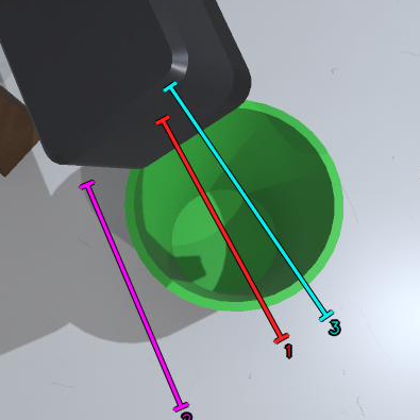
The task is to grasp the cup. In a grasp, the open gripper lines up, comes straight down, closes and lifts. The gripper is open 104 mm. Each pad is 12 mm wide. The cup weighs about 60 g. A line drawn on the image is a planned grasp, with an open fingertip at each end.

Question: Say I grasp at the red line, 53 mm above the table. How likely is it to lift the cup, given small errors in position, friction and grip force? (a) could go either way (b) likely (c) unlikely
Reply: b
